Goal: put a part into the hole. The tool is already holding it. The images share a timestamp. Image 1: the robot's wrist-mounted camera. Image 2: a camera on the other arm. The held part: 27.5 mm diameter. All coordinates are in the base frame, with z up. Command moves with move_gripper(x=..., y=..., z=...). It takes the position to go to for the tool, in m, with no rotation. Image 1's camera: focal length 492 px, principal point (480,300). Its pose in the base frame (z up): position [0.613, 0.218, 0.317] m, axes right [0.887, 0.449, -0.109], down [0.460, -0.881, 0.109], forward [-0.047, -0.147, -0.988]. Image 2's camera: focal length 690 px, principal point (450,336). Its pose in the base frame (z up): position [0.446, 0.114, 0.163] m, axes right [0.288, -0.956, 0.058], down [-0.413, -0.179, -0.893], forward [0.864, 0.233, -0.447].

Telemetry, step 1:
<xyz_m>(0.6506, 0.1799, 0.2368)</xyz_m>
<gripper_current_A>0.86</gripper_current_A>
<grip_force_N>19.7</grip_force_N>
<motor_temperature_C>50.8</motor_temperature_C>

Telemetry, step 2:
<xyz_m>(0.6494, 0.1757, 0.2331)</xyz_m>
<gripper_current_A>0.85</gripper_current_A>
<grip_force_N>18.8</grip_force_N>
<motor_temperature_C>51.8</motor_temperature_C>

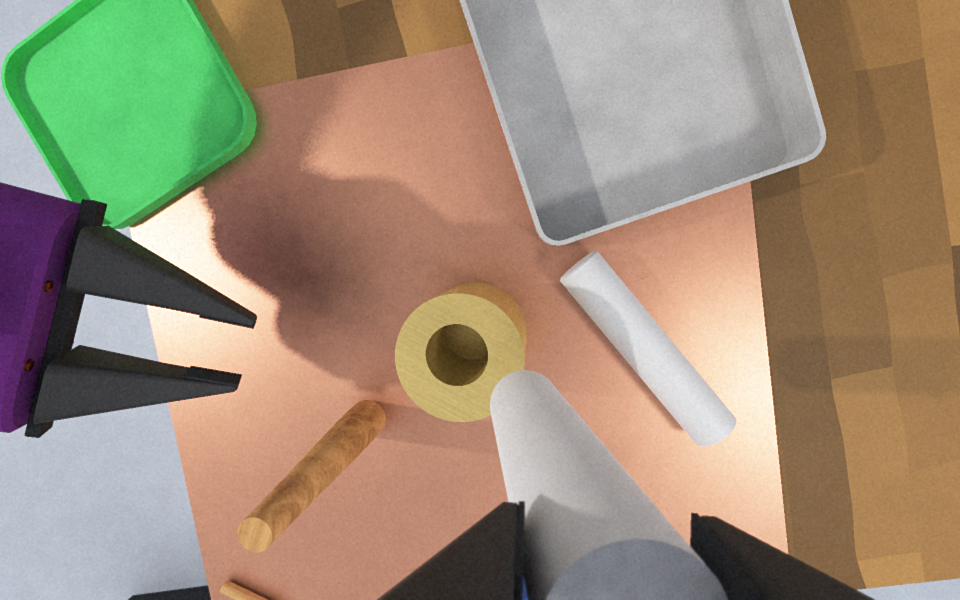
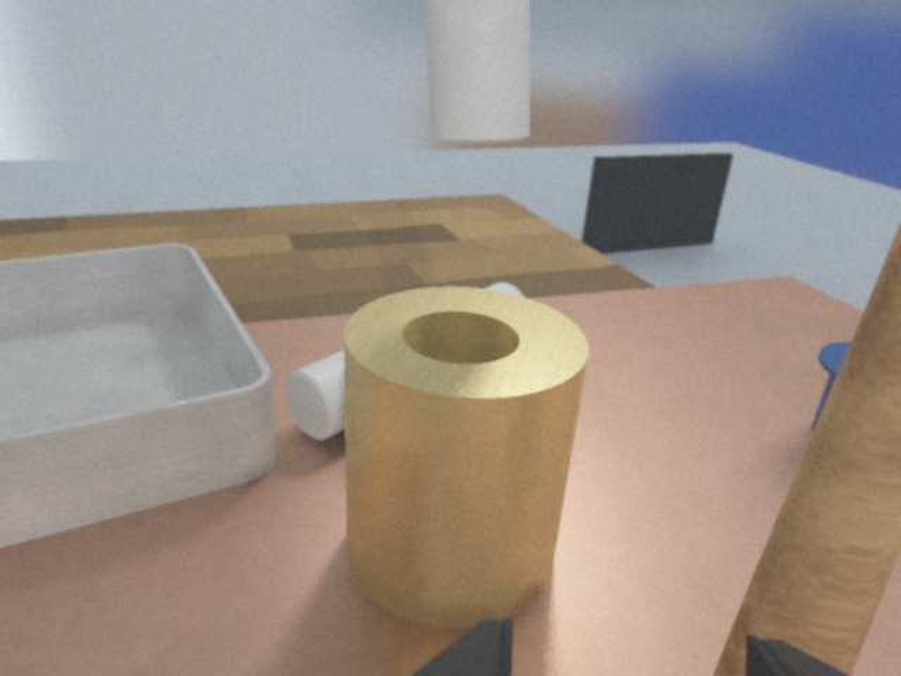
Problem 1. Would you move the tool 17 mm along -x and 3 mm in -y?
move_gripper(x=0.6324, y=0.1727, z=0.2331)
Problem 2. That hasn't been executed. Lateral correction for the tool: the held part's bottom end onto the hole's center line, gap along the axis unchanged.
move_gripper(x=0.6150, y=0.1683, z=0.2331)
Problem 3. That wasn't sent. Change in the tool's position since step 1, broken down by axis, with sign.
(-0.0012, -0.0042, -0.0037)
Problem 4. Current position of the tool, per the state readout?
(0.6494, 0.1757, 0.2331)
